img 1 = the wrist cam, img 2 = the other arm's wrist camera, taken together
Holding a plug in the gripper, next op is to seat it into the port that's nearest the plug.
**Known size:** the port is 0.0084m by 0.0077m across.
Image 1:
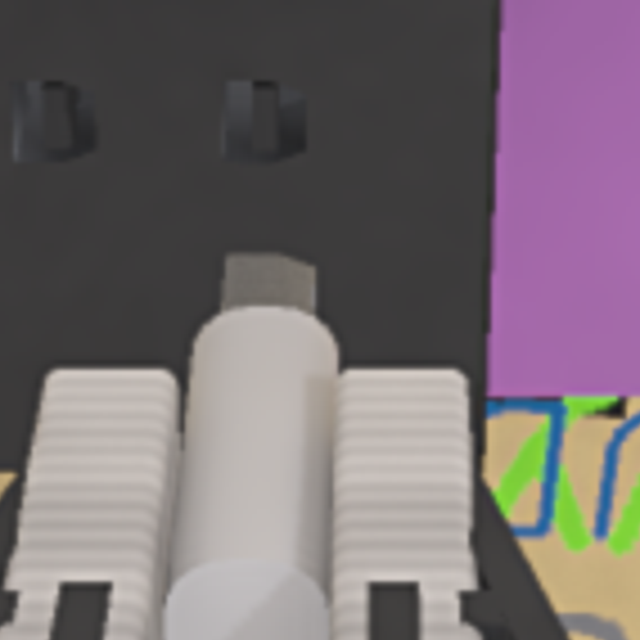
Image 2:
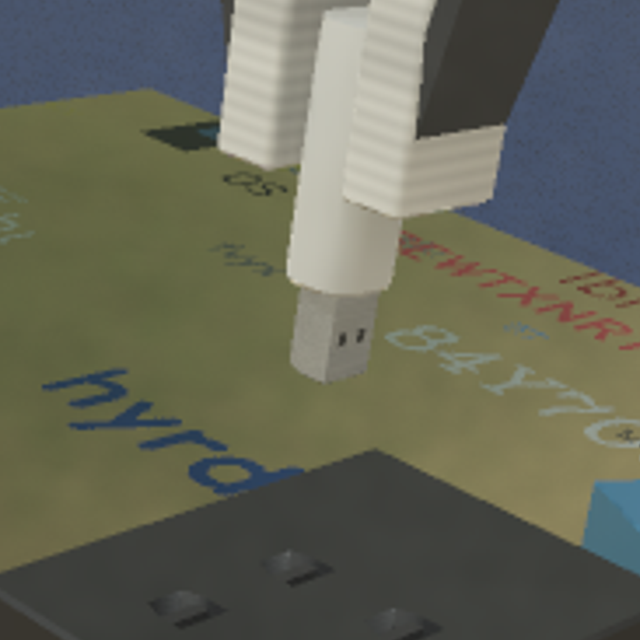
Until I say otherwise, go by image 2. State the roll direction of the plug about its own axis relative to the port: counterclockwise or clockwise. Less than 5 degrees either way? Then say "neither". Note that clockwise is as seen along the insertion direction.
neither
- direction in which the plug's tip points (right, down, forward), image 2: [-0.10, 0.86, 0.50]
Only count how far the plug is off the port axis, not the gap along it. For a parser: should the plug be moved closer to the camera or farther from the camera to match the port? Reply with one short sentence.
It should be moved closer to the camera.
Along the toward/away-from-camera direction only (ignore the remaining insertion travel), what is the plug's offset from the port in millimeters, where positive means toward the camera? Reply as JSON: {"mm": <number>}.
{"mm": -3}
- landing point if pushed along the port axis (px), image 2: (301, 558)
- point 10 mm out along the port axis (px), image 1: (261, 172)
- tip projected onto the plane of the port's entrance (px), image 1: (278, 147)
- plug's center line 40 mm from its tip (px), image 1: (250, 594)
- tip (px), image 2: (324, 369)
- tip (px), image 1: (271, 294)
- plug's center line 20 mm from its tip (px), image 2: (347, 219)
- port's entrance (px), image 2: (294, 567)
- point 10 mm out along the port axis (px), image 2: (303, 500)
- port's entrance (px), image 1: (264, 123)
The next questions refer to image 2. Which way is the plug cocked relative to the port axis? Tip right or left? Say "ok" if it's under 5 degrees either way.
ok
